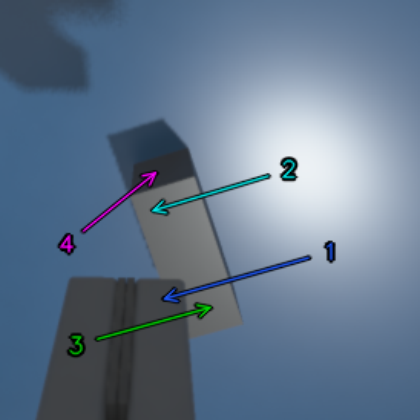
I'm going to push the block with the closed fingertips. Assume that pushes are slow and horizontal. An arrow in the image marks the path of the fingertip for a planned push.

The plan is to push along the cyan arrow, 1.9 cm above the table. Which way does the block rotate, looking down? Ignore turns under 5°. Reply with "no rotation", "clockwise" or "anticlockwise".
anticlockwise
